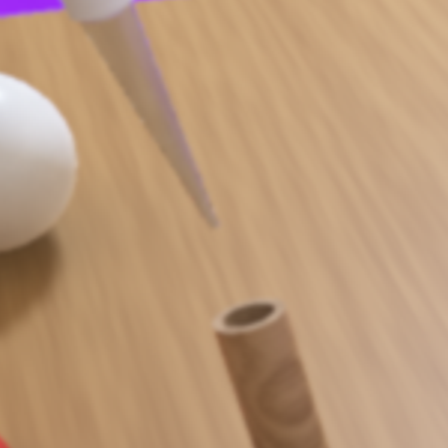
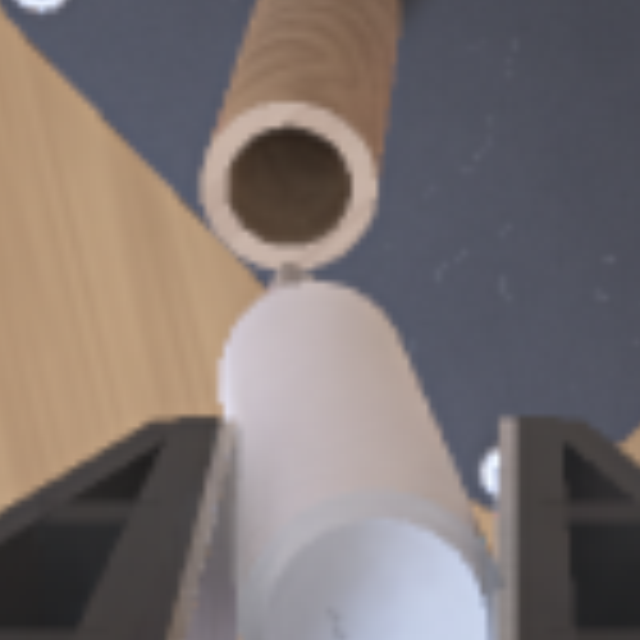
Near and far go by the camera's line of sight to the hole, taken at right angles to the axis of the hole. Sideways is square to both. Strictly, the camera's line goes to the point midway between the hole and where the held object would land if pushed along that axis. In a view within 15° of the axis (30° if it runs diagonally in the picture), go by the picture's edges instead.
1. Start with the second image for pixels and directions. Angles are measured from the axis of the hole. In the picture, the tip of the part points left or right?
left
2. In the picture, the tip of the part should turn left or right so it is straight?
right
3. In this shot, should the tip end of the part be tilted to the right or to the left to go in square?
It should be tilted to the right.
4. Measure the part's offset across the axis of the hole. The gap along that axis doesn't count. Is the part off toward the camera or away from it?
away
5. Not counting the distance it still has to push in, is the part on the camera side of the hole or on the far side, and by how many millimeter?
On the far side, 0.9 mm.
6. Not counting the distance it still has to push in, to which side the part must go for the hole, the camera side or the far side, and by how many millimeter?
To the camera side, 0.9 mm.
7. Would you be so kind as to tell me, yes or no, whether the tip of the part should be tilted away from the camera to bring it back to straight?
No
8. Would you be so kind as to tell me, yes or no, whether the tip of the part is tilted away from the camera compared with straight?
Yes
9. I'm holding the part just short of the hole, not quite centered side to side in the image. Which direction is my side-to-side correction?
Leftward.
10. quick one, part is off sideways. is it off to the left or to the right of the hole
to the right
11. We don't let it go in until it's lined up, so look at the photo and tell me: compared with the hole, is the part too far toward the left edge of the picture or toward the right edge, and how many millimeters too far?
Toward the right edge, 1.5 mm
